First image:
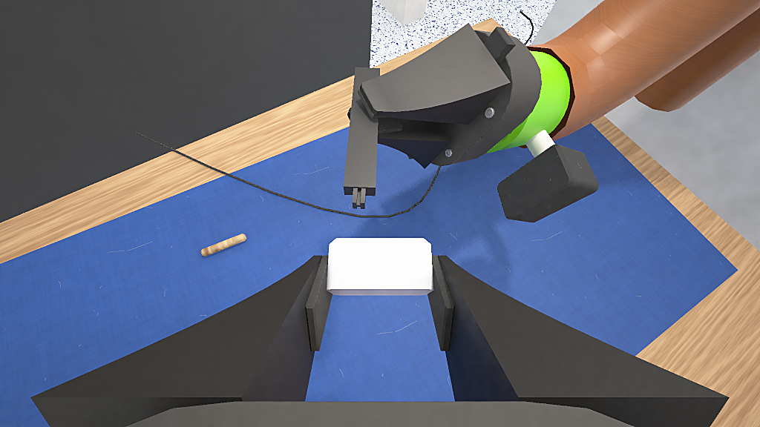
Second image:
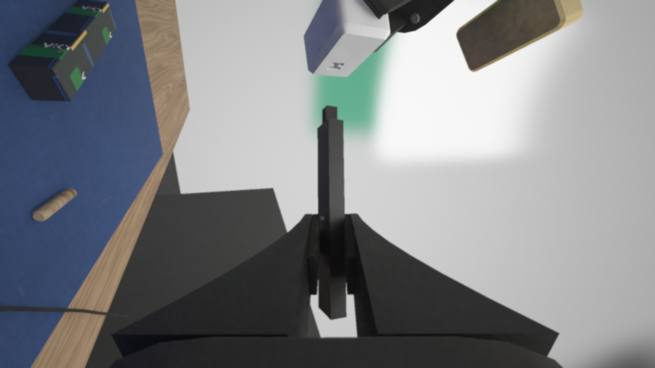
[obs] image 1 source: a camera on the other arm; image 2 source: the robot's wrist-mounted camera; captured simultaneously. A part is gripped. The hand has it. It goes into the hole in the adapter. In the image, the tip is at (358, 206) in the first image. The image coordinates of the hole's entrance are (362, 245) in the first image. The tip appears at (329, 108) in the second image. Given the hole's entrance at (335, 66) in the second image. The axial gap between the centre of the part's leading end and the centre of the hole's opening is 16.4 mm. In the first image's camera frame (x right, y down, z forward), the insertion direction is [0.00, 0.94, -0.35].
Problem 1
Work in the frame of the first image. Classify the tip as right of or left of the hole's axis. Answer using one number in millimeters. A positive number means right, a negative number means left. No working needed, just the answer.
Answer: -1.7

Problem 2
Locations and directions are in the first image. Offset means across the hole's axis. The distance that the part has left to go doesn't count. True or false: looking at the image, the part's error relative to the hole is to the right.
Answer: False

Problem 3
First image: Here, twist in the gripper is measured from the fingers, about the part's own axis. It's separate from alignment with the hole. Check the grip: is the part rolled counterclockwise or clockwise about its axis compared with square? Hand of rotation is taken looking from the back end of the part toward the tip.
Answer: Clockwise

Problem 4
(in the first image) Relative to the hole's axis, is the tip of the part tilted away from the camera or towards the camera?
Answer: Towards

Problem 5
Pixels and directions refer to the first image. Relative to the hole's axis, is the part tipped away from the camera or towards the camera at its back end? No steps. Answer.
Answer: Away

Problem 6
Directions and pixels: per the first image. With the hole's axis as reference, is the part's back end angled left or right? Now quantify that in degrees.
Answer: 2° right

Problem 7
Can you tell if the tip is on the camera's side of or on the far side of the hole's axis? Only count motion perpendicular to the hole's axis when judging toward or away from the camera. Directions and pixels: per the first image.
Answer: Far side

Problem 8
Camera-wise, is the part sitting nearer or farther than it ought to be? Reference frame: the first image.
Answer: farther

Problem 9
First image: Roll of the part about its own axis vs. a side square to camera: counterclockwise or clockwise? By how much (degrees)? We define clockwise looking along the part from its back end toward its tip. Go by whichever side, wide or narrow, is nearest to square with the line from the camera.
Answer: Can't tell exactly from this view: somewhere between 18° clockwise and 19° counterclockwise. A closer look or another angle would help.

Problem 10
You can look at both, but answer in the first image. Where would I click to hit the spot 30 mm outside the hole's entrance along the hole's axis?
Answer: (364, 168)

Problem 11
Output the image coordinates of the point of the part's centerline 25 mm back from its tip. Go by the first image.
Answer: (362, 154)

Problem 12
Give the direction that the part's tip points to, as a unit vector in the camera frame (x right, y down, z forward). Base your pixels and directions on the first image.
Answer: [-0.02, 0.88, -0.48]

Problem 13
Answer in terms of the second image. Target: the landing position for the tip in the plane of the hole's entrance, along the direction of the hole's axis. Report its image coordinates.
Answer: (324, 67)

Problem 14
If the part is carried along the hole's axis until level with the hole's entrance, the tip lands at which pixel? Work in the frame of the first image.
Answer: (357, 248)

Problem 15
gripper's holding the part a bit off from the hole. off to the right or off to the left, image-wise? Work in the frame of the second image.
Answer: to the left

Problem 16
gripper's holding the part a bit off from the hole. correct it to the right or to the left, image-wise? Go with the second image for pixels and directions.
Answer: to the right
